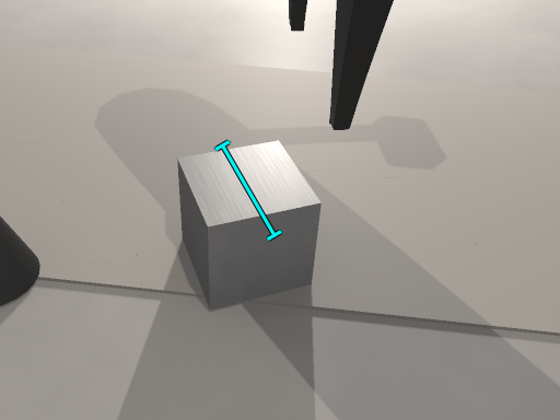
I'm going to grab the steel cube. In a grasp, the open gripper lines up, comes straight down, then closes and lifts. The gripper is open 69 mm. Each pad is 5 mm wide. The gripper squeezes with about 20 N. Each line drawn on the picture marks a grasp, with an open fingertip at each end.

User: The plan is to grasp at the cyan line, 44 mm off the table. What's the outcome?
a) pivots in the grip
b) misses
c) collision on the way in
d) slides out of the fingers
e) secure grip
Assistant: e
